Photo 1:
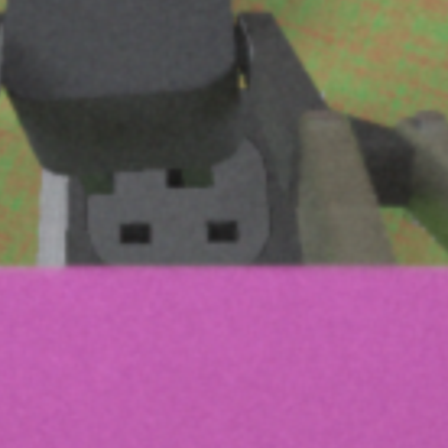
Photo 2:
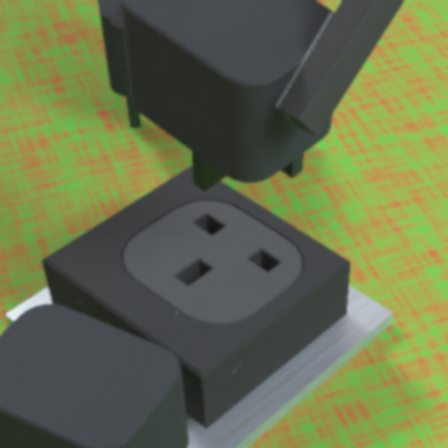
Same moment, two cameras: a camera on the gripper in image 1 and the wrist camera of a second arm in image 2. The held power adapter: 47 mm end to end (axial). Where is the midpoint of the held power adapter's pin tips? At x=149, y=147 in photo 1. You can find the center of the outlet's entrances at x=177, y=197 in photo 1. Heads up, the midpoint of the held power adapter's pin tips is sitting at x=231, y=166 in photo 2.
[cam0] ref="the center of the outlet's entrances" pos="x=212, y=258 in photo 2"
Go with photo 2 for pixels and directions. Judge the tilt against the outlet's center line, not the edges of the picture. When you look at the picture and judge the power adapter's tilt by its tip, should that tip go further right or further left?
The tip should go further right.

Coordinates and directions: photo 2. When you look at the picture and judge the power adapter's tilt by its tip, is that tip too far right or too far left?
The tip is too far left.

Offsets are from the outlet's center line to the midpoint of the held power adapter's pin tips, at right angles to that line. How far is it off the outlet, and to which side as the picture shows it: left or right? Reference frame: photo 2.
6.2 mm to the right

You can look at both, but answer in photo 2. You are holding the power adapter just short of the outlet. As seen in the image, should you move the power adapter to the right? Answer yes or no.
No

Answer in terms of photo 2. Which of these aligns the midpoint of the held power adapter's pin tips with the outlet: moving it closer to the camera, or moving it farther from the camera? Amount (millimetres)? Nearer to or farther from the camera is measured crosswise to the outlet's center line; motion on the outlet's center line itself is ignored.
2.5 mm farther

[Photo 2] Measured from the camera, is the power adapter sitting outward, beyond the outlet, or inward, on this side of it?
Inward

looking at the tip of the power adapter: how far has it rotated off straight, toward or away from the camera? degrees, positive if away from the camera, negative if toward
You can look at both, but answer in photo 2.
+6.6°

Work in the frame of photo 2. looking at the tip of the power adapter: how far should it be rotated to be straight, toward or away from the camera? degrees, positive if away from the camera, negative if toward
-6.6°
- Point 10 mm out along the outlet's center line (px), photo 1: x=177, y=180
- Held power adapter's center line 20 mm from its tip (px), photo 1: x=136, y=99
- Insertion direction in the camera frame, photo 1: [0.06, 0.55, 0.84]
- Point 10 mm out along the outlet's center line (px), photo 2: x=211, y=231
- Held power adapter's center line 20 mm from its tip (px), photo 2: x=231, y=105
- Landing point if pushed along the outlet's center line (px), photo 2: x=235, y=263
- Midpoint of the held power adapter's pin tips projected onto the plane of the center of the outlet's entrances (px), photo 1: x=154, y=207

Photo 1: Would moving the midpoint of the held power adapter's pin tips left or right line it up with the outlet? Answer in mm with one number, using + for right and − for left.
6.1

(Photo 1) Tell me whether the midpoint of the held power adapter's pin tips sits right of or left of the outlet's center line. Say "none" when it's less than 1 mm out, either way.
Left

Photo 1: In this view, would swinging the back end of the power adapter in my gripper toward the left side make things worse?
Yes
